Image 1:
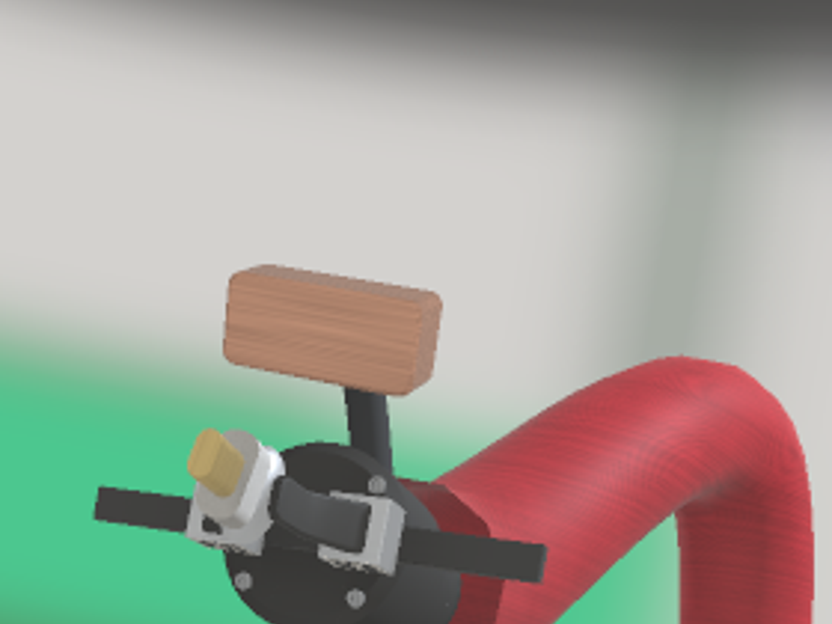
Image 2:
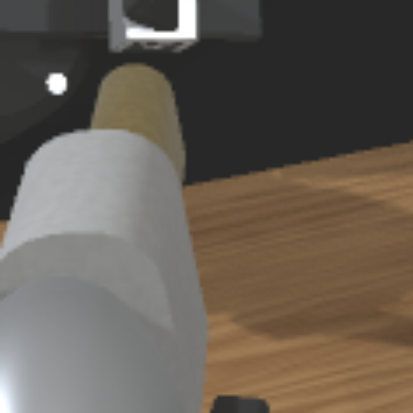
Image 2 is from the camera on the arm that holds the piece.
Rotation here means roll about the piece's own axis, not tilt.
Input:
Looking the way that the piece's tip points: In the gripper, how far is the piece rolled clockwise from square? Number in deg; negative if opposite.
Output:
-10
